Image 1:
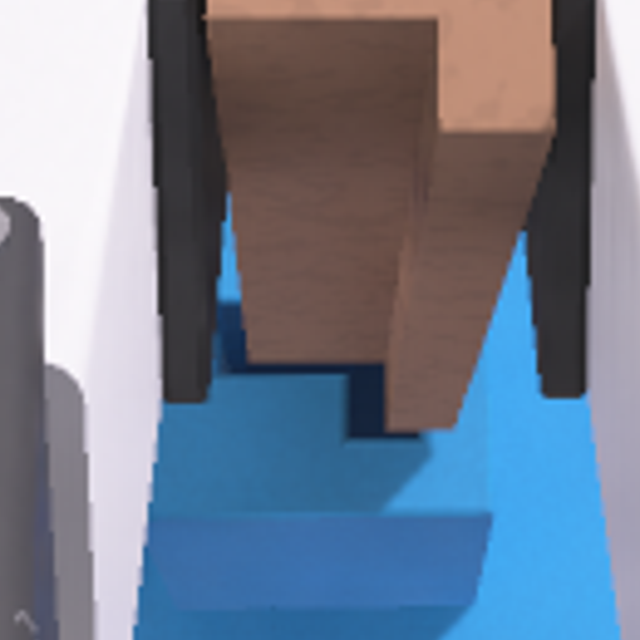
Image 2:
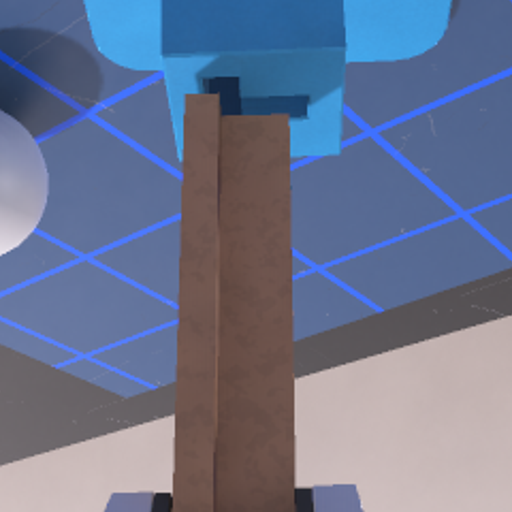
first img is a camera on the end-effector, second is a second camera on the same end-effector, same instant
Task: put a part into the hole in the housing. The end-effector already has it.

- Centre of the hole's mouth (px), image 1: x=315, y=336
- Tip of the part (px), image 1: x=351, y=326
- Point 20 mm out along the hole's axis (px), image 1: x=309, y=270
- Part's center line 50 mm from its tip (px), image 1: x=362, y=175
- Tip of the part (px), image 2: x=239, y=126
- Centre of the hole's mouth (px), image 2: x=256, y=109
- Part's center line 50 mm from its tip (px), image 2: x=237, y=420
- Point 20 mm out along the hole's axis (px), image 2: x=260, y=221
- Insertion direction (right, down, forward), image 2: [-0.03, -0.93, 0.36]
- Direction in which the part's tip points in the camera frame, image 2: [-0.01, -0.91, 0.41]
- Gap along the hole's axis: 3 mm
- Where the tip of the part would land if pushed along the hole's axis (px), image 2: x=239, y=110
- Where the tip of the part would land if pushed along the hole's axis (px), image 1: x=351, y=335
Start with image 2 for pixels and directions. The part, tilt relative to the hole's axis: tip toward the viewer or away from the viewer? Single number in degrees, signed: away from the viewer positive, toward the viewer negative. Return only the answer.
3
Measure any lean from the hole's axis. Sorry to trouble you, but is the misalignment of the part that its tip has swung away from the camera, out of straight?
Yes
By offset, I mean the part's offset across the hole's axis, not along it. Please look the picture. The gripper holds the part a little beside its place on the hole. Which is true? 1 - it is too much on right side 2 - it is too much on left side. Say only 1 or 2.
2
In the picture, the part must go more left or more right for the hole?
More right
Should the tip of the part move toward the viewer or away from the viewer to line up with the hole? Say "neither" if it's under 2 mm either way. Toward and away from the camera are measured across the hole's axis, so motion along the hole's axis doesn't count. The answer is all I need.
neither
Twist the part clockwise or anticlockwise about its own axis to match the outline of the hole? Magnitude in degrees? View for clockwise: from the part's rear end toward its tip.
0°
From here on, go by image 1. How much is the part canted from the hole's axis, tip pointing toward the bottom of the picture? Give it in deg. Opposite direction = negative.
-3
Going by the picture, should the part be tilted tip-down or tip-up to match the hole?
tip-down
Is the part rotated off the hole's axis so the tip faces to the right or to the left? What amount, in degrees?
Left, 1°
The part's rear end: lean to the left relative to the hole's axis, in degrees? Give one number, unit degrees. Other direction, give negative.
-1
